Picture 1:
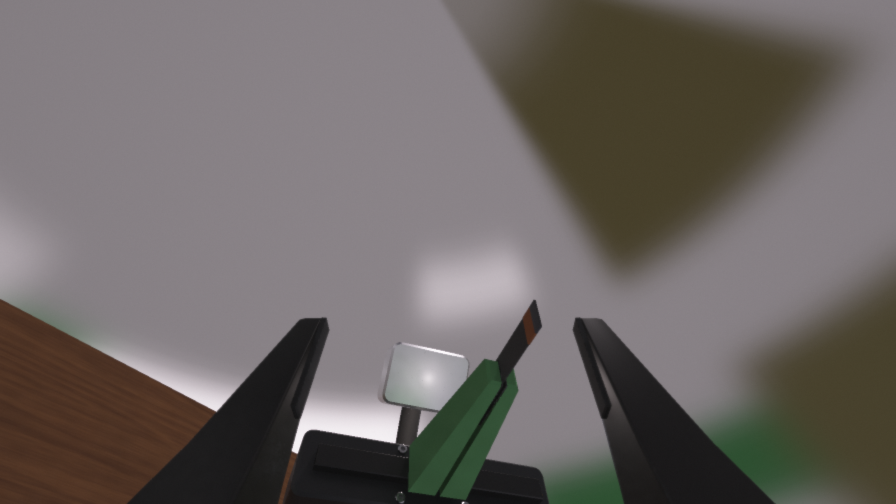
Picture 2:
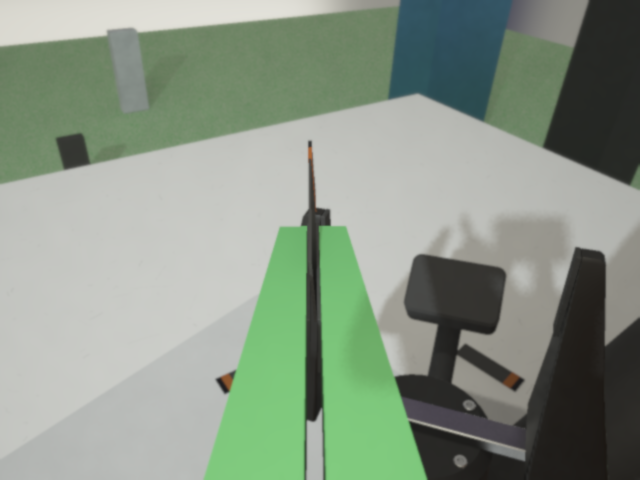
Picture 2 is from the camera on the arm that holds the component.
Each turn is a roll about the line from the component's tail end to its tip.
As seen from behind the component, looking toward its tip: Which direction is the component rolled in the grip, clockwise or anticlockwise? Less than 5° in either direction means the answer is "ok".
ok

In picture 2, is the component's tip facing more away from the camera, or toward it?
Away
